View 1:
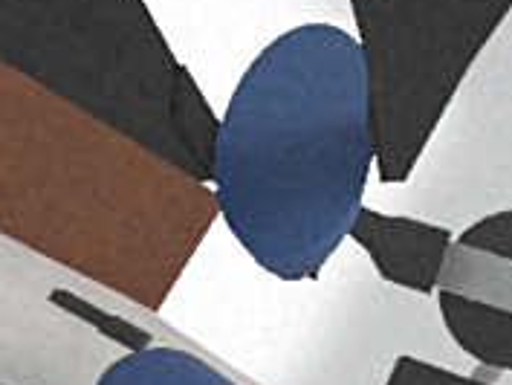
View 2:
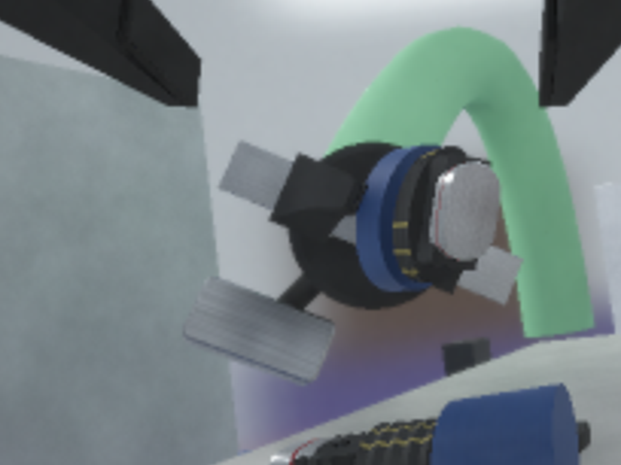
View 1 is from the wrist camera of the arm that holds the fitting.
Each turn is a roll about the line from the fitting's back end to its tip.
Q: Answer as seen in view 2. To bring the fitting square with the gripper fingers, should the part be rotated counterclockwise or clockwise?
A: Clockwise
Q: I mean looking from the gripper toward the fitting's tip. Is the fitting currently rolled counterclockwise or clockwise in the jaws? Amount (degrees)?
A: 14° clockwise
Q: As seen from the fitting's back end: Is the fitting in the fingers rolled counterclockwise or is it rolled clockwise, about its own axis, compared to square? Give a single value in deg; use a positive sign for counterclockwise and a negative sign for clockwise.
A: -14
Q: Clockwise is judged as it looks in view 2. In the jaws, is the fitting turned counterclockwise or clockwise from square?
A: Counterclockwise
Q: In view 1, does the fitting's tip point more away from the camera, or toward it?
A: Away
